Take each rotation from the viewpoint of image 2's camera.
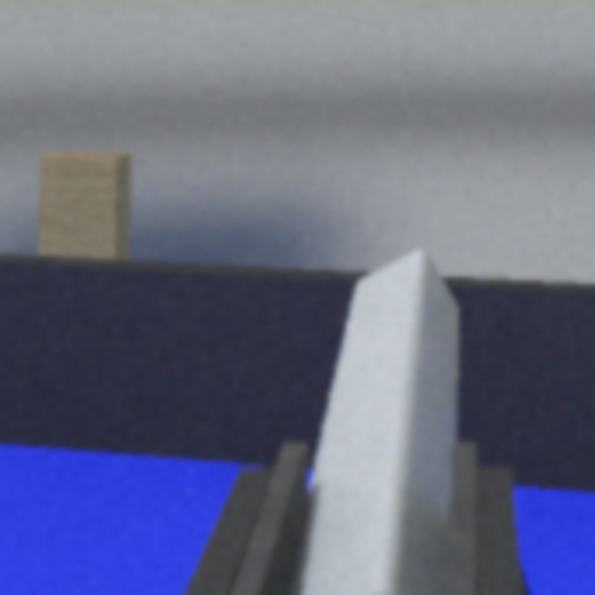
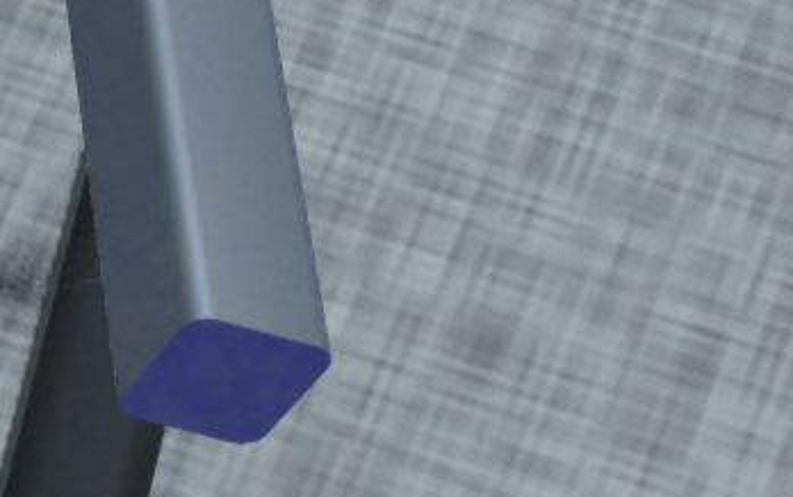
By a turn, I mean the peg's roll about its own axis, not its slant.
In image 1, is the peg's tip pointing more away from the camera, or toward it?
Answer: away
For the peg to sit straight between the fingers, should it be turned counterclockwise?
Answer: yes
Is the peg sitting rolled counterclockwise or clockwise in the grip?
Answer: clockwise
